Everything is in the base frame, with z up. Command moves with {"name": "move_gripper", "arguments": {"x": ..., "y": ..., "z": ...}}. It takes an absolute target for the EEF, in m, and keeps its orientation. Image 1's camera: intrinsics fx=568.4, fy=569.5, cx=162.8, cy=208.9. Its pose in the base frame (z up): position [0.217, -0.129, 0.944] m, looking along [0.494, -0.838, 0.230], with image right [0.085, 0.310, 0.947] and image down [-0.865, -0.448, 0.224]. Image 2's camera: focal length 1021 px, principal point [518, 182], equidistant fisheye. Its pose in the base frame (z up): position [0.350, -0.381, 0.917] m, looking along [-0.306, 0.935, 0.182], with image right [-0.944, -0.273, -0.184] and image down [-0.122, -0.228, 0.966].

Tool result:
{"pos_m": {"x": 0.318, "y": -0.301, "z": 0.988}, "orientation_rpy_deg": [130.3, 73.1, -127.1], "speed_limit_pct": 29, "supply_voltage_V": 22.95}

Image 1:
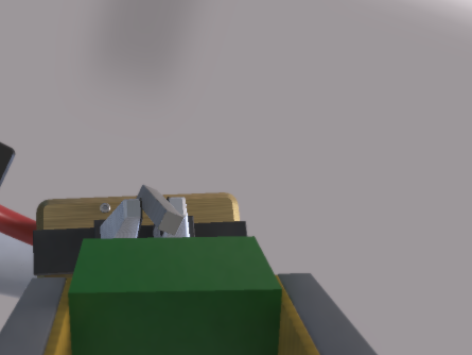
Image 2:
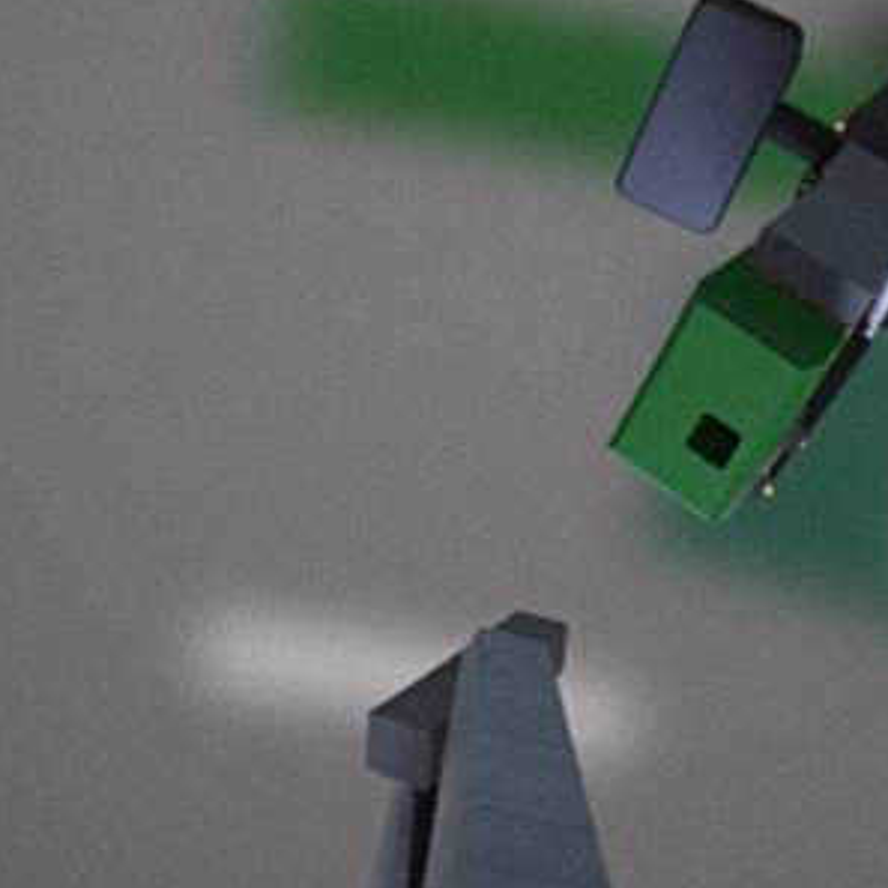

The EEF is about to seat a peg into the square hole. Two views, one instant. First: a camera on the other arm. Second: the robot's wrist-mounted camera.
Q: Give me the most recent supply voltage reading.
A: 22.95 V
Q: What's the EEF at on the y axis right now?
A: -0.301 m
